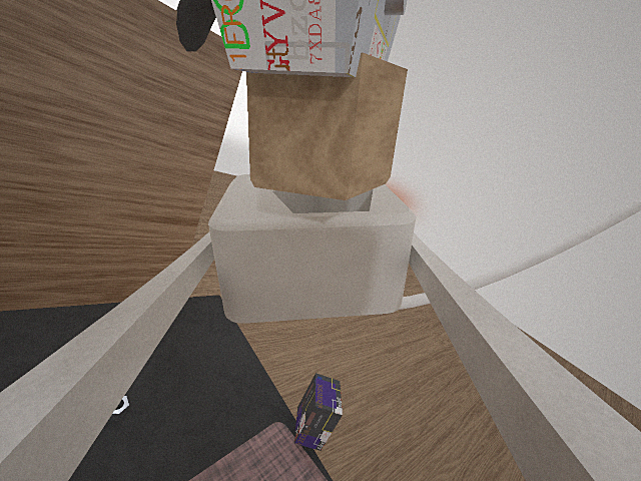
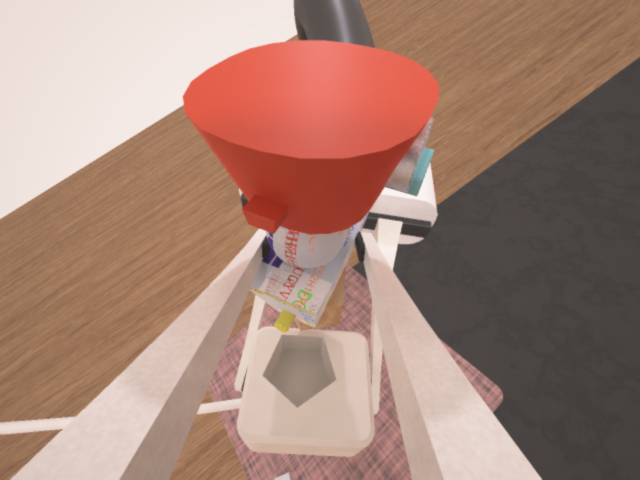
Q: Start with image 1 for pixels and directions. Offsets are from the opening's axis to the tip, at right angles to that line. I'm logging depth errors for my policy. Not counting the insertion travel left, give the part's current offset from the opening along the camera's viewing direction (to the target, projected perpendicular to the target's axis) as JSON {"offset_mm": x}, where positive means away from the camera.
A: {"offset_mm": -24.7}

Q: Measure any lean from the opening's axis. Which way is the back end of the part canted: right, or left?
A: It's canted right.

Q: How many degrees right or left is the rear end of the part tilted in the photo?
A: 3° right.

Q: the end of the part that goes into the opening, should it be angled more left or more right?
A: right

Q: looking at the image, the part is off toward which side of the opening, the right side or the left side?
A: the left side

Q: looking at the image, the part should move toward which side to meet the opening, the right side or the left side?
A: the right side

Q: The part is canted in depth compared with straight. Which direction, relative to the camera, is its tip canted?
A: Toward the camera
